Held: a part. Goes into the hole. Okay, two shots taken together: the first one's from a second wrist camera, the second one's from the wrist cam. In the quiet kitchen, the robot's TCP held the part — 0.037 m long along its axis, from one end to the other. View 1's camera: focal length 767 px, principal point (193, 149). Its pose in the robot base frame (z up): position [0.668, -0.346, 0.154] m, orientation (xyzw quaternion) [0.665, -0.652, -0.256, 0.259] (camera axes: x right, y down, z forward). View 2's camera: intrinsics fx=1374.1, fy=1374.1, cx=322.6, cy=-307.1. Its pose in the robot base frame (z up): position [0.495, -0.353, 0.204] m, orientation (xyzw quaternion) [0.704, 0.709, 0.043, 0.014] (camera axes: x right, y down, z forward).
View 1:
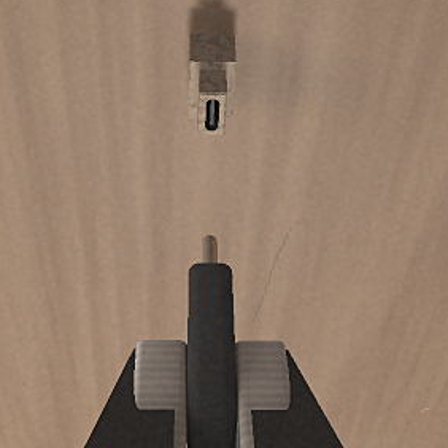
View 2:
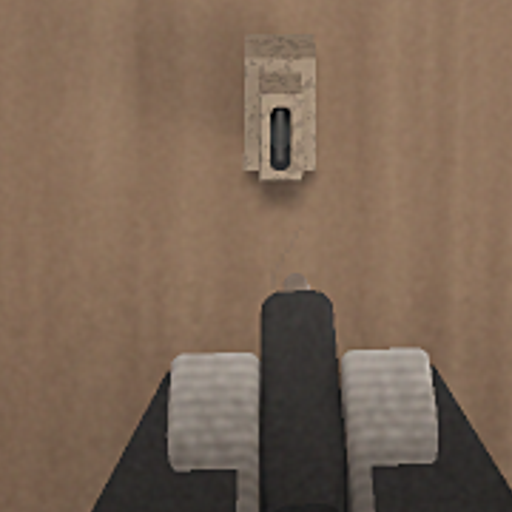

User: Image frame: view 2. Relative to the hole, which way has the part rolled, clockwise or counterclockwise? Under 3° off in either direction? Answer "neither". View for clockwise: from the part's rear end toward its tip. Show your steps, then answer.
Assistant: Across its tip, its midline runs from (283, 312) to (307, 311)
Matched to the hole, that would run from (283, 311) to (307, 311)
So it's rolled about 1° counterclockwise
Answer: neither
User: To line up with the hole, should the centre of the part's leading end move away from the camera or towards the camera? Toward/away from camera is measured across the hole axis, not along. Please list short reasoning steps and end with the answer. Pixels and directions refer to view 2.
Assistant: View 2: tip at (295, 311), hole at (280, 138)
View 1: tip at (209, 250), hole at (212, 115)
Let g be the gap along the axis, d the offset away from view 2's camera, and s the offset to the right in view 2
s ≈ 1.1 mm
In view 2 it looks 16.7 mm out along the axis: 0.38 g + 0.92 d - 0.01 s = 16.7
In view 1 it looks 22.6 mm out along the axis: 0.64 g - 0.76 d - 0.02 s = 22.6
Solving: g = 38.2 mm, d = 2.4 mm
Answer: Towards
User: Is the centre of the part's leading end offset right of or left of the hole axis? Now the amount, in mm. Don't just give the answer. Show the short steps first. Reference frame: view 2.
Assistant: Tip at (295, 311), hole at (280, 138)
Gap along the axis ≈ 37.9 mm
Pushed straight in, it lands at (289, 156)
Its miss has a component of 8.7 px right
Scale that way ≈ 7.79 px/mm
Offset = 8.7 / 7.79 = 1.1 mm
Answer: Right, 1.1 mm
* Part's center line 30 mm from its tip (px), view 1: (211, 419)
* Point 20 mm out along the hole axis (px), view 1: (214, 184)
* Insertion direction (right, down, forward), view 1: [0.00, -0.68, 0.73]
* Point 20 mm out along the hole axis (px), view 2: (282, 209)
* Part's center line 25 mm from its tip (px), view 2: (302, 465)
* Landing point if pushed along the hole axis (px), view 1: (206, 106)
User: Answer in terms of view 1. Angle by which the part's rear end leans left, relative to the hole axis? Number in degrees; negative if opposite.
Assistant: 0
